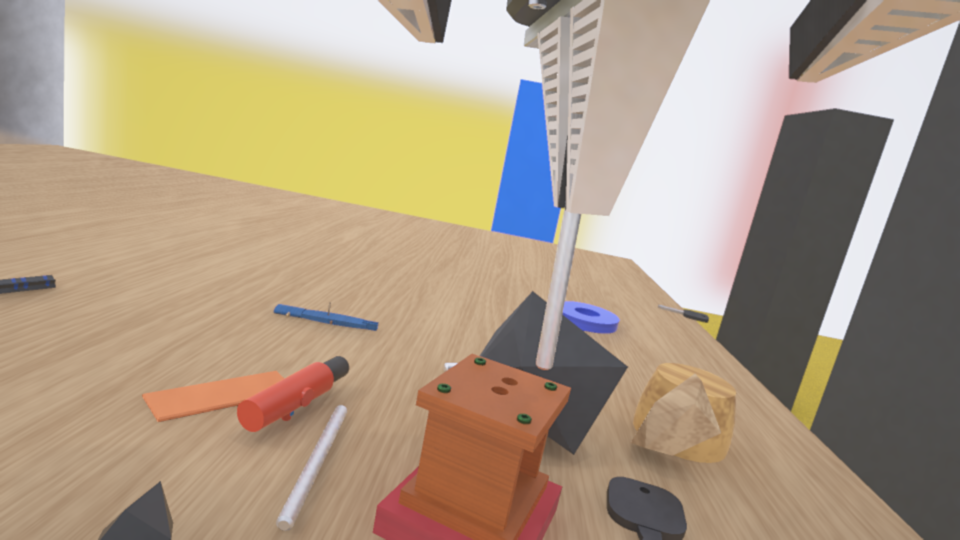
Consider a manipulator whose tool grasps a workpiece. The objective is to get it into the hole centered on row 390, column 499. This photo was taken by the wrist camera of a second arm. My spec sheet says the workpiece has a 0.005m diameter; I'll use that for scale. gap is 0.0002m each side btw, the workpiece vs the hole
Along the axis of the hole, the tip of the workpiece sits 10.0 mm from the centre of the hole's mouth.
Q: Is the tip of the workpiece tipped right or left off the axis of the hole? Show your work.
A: Tip at [543, 367]
30 mm back along its center line: [561, 270]
If it were straight, that would be at [565, 271]
The difference has a component of 4.0 px left
At about 3.52 px/mm, that's 4.0 / 3.52 = 1.1 mm
Its rear end leans asin(1.1 / 30) = 2° that way, so its tip points right
Final answer: Right

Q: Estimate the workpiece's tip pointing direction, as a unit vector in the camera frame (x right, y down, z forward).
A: [-0.15, 0.97, 0.19]

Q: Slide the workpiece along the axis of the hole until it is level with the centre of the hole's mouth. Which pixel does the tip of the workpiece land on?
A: [536, 397]
